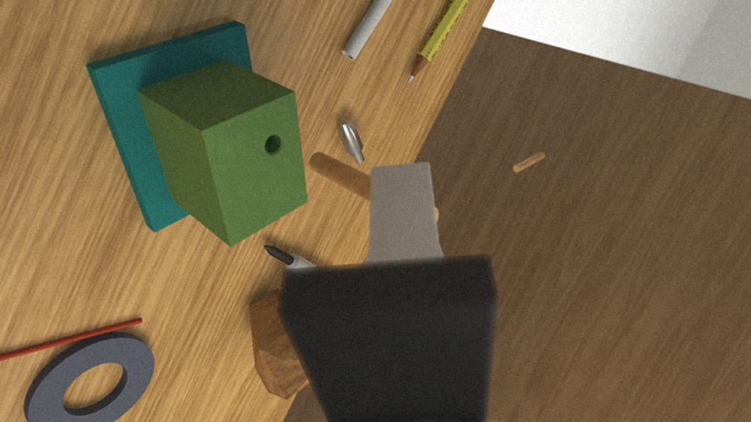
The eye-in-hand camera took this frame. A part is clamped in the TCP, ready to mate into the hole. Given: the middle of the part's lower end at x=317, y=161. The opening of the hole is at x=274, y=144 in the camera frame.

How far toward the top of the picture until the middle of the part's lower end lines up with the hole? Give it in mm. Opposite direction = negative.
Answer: -2.2
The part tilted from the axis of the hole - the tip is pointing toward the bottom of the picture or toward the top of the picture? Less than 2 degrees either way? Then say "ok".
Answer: ok
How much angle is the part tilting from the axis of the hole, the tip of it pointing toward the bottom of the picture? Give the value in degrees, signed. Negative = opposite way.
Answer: 1
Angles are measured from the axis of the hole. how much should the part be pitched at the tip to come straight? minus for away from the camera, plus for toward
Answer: +10°
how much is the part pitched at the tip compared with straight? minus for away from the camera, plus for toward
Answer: -10°
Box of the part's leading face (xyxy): [309, 151, 326, 171]
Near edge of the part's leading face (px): x=310, y=157
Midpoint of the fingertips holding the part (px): x=403, y=199
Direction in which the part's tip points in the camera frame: [-0.64, -0.36, 0.68]
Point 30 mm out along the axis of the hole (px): x=334, y=179
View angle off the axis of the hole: 44 degrees
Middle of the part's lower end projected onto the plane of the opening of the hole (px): x=276, y=138
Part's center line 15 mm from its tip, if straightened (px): x=351, y=180
